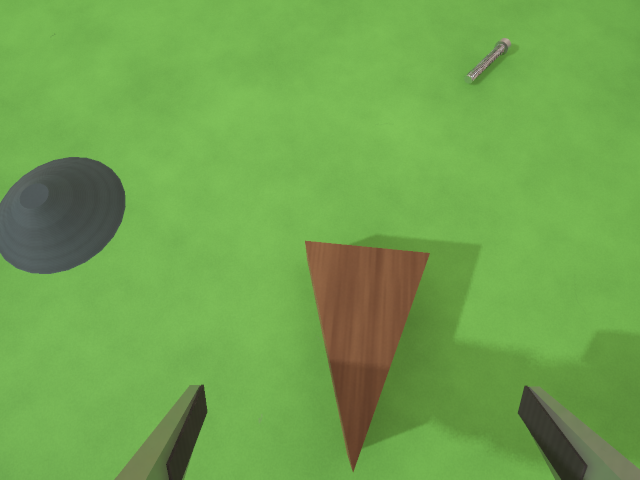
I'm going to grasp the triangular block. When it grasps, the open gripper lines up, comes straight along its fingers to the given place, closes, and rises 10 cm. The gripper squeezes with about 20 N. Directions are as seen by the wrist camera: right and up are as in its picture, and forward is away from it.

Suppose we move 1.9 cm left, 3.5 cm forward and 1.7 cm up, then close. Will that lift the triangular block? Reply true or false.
true
